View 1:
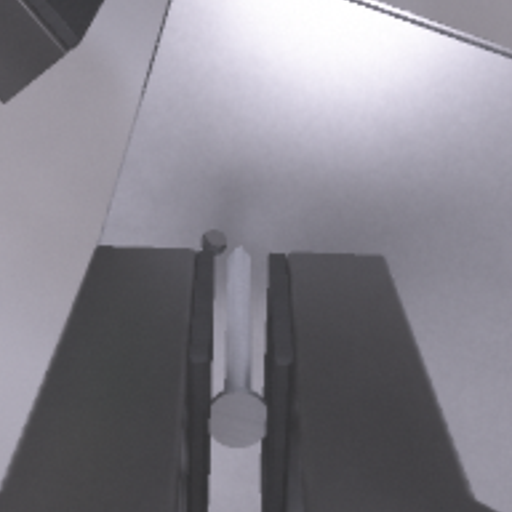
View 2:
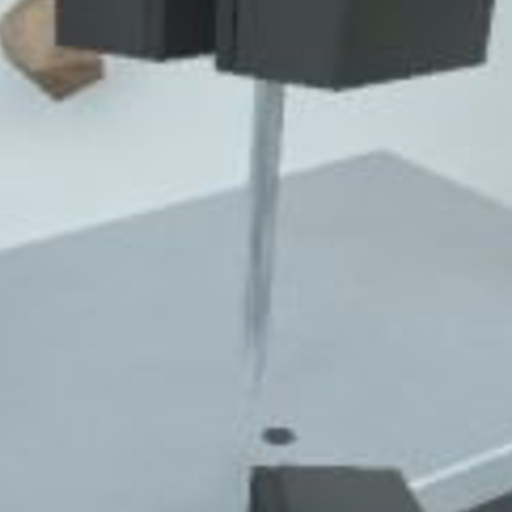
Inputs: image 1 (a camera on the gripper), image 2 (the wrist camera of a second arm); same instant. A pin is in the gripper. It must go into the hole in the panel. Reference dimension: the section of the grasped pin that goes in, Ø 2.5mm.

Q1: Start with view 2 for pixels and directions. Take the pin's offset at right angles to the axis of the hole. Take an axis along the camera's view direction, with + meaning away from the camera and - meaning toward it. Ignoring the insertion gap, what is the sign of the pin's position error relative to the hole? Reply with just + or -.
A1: +
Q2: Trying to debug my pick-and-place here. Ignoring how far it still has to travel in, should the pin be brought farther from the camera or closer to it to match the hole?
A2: Closer
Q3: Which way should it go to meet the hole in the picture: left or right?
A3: Right
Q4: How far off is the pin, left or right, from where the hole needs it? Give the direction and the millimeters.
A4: 2.7 mm left
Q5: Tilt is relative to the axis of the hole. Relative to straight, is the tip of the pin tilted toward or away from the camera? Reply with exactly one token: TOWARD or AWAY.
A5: TOWARD
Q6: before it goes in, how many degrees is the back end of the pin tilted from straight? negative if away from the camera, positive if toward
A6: -10°
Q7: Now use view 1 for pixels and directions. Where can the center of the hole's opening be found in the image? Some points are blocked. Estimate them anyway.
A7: (213, 242)
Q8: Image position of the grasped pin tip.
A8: (239, 248)
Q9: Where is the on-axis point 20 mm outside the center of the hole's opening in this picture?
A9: (192, 285)
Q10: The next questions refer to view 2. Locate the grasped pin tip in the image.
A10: (249, 398)
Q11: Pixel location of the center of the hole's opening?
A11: (278, 436)
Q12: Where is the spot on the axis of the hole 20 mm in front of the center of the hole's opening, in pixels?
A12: (292, 218)
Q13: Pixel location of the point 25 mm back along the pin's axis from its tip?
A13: (268, 103)
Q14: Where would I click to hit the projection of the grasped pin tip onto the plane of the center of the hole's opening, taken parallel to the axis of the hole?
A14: (248, 424)
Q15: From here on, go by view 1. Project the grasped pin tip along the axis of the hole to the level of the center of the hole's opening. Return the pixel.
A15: (241, 243)
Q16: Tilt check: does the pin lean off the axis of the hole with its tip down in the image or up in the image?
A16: Up
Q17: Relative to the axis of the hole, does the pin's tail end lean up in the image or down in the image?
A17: Down
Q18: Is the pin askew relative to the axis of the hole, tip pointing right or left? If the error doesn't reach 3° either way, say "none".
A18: Left
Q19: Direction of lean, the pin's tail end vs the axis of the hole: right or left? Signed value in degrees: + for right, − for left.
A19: +5
